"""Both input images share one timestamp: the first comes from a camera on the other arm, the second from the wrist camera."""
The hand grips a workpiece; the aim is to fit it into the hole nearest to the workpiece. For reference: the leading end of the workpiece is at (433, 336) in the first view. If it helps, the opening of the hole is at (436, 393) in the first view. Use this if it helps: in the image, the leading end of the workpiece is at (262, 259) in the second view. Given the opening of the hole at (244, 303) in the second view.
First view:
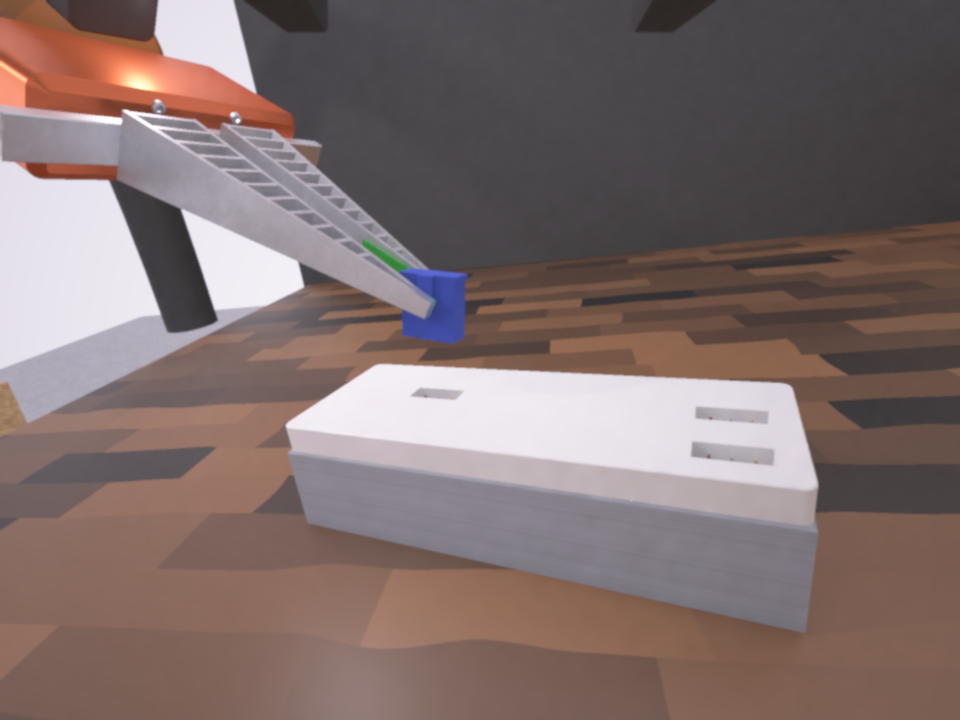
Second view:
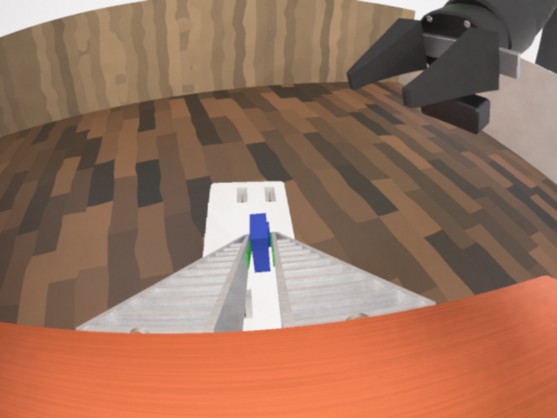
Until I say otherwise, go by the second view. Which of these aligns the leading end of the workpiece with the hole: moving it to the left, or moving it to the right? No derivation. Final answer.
Left

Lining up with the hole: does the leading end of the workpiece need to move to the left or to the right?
Left

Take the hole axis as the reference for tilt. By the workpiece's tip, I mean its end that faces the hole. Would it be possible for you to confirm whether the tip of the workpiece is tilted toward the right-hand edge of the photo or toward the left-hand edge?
It is tilted toward the right-hand edge.

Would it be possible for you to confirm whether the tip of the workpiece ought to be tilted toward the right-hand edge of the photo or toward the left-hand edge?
It ought to be tilted toward the left-hand edge.

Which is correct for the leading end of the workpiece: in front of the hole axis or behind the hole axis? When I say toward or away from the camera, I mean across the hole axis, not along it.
Behind

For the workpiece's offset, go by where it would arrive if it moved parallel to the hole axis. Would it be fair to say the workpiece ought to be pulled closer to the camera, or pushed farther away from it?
pulled

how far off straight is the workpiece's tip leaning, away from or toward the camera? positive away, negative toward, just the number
-7°

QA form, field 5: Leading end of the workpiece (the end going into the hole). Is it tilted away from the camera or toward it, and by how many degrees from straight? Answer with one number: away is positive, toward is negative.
-7°

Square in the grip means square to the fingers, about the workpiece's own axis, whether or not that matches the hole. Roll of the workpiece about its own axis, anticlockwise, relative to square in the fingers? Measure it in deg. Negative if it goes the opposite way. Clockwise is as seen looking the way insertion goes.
0

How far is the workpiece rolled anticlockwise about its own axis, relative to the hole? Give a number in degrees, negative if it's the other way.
-1
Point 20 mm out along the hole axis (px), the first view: (429, 347)
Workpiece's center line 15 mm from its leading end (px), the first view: (433, 296)
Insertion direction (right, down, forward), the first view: [0.12, 0.93, 0.35]
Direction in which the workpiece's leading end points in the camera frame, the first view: [-0.03, 0.95, 0.33]
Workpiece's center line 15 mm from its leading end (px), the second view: (259, 238)
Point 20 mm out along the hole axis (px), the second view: (243, 283)
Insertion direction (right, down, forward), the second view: [-0.04, 0.78, 0.63]
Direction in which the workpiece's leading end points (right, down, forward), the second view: [0.05, 0.84, 0.53]
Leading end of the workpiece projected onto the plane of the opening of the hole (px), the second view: (262, 290)
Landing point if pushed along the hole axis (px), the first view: (444, 407)
